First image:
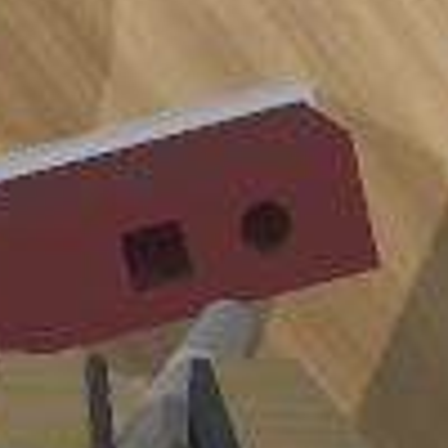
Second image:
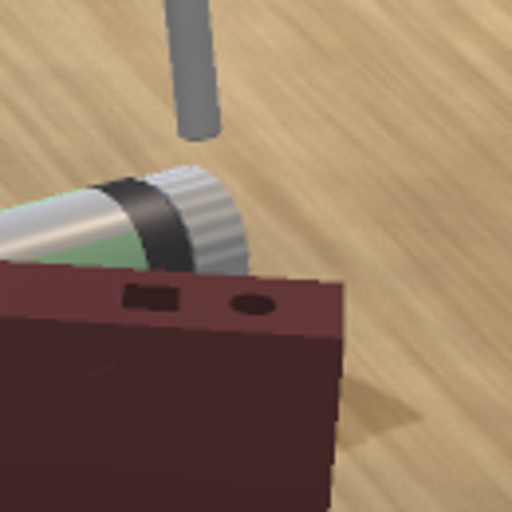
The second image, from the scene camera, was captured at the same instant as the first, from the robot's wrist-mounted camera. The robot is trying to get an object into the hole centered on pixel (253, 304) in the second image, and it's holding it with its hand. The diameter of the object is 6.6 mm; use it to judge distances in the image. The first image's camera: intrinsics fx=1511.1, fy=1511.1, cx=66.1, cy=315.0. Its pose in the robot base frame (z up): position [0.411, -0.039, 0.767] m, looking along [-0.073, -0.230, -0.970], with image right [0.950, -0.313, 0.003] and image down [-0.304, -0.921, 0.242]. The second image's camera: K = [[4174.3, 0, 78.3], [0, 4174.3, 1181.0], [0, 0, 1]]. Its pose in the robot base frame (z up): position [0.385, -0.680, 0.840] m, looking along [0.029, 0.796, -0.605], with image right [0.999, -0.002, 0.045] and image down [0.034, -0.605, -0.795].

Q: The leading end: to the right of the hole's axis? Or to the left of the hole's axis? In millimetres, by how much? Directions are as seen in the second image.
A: 9.8 mm left
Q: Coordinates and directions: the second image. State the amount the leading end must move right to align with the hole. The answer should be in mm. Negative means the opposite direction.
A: 9.8
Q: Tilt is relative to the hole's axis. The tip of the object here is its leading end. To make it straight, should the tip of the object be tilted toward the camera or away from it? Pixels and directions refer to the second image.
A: The tip should be tilted 7.6° away from the camera.
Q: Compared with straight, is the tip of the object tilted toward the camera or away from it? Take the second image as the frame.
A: The tip is tilted 7.6° toward the camera.
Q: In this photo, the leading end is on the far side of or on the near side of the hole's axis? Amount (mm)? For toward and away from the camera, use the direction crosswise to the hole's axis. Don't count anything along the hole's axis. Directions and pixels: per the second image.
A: 4.4 mm to the near side
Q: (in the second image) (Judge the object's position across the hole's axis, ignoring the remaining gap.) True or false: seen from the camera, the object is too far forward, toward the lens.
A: True
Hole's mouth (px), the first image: [266, 227]
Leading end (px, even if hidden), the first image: [227, 324]
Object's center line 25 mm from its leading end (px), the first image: [205, 363]
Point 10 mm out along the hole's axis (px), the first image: [276, 241]
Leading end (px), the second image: [200, 136]
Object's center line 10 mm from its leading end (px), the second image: [193, 69]
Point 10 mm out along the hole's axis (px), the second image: [257, 244]
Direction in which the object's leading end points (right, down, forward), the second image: [0.12, 0.87, 0.48]
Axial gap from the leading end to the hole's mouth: 28.6 mm
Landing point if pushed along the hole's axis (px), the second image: [188, 312]
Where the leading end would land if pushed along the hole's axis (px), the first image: [205, 274]
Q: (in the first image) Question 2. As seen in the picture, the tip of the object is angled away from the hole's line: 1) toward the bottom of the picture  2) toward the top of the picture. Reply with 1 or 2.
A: 1
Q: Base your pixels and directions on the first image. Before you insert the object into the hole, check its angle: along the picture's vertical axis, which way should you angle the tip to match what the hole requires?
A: Up
